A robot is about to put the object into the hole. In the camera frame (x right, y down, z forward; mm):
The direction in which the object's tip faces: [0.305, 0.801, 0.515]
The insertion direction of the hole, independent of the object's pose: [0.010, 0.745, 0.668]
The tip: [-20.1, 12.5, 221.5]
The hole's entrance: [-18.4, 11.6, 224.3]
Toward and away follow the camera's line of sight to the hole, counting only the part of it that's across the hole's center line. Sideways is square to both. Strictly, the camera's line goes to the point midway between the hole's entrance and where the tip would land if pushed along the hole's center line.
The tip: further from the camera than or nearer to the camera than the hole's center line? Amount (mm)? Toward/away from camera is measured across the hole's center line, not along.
2.5 mm nearer
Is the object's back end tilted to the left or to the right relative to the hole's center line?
Left
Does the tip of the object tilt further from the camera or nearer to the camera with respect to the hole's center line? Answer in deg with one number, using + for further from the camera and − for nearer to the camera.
-11
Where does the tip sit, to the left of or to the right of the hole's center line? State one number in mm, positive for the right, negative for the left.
-2.0
